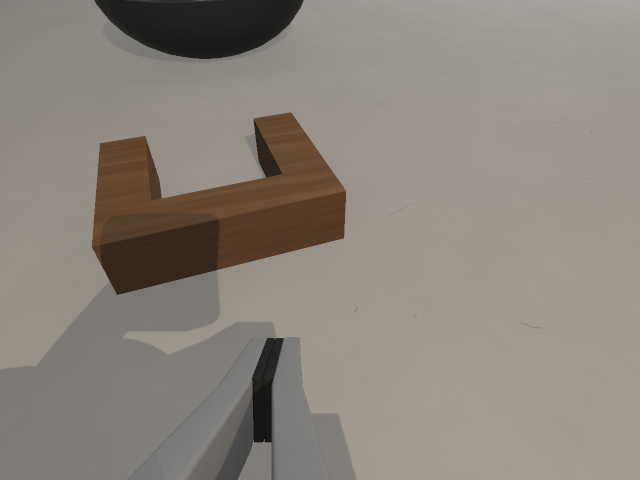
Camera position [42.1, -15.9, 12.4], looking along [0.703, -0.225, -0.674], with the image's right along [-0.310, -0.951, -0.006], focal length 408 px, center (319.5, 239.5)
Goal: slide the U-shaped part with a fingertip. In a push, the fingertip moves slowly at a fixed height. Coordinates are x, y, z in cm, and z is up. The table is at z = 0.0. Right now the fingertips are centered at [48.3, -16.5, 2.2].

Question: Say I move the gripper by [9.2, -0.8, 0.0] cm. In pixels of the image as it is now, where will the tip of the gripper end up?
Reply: [244, 180]

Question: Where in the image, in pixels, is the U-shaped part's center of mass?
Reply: [220, 198]

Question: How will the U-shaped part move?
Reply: It slides, and turns counterclockwise by about 10° (seen from above).

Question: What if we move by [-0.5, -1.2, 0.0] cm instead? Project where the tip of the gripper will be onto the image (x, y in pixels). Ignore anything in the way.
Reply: [322, 367]
